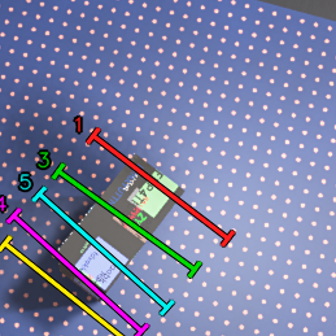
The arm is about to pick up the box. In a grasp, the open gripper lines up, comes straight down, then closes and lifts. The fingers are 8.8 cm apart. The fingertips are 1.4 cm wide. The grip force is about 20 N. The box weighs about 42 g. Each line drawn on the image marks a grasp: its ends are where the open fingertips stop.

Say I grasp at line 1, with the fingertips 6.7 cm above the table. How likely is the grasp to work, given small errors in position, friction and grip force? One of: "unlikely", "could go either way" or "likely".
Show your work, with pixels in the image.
Open fingertips: (93, 135) and (227, 238)
Way in: clear.
The fingers overlap it by 2.1 cm from their tips.
Width at the pads: 3.0 cm
Once gripped, the pads press on it head-on.
Weight: about 42 g
Center of mass: (115, 235), 3.0 cm horizontally from the middle of where it's gripped
The pads can hold that.
Answer: likely
